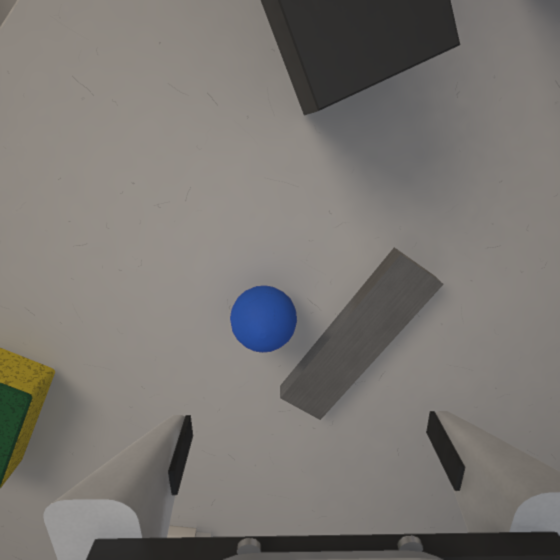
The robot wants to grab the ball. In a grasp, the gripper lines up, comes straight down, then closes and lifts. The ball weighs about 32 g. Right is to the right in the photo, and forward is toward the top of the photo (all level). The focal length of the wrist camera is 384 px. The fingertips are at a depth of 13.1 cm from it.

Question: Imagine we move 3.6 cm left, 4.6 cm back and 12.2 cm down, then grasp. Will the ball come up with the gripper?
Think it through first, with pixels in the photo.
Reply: Open fingertips: (182, 346) and (300, 345)
Their height above the table: 3.7 cm
Way in: clear.
The fingers overlap it by 0.8 cm from their tips.
They meet a corner or a slope.
That's too steep for friction to hold.
Answer: No
